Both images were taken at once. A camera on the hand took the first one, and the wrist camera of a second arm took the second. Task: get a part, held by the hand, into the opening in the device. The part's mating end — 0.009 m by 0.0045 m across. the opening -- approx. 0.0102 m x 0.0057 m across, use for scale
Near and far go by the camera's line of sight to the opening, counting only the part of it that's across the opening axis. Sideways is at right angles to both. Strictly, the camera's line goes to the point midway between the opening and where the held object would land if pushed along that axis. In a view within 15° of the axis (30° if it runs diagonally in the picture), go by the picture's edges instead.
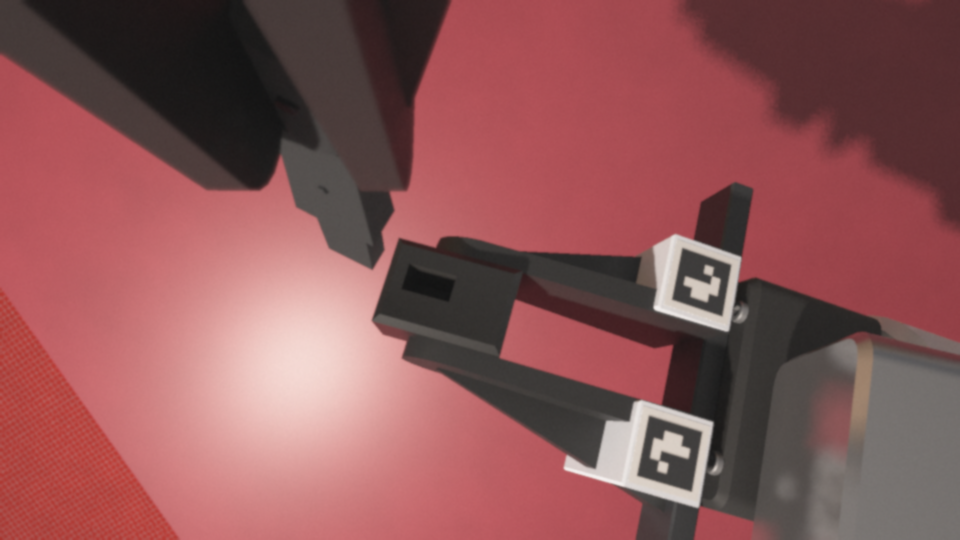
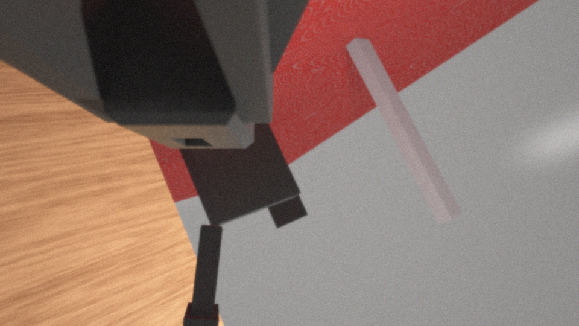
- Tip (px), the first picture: (357, 250)
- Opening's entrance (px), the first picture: (429, 282)
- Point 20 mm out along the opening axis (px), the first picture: (421, 253)
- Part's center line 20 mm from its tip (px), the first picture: (343, 202)
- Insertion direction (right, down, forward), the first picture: [-0.01, 0.27, 0.96]
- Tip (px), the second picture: (212, 225)
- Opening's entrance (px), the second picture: (193, 142)
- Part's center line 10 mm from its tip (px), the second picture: (206, 273)
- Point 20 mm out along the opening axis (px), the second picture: (190, 250)
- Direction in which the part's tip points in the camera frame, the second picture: [0.08, -0.99, 0.15]
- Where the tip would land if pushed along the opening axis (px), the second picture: (213, 150)
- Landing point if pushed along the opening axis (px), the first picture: (371, 273)

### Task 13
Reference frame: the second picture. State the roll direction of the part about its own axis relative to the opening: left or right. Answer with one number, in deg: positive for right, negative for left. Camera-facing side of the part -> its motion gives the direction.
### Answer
11

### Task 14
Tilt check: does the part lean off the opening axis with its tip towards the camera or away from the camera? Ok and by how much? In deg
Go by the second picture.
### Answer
2° away

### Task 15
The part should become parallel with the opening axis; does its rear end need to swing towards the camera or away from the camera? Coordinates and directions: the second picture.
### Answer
Away

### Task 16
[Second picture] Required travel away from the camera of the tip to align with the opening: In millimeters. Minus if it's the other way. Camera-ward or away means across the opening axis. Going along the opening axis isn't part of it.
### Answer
-11.4

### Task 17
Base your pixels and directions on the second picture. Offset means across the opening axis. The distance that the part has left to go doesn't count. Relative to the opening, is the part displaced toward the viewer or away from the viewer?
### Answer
Away from the viewer

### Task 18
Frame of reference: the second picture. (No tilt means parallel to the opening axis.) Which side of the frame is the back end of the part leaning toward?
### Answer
Left

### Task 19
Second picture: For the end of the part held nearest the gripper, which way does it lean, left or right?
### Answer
left

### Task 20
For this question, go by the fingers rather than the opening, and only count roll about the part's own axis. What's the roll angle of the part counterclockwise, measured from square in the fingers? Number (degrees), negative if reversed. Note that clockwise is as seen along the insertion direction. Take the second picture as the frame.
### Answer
-27
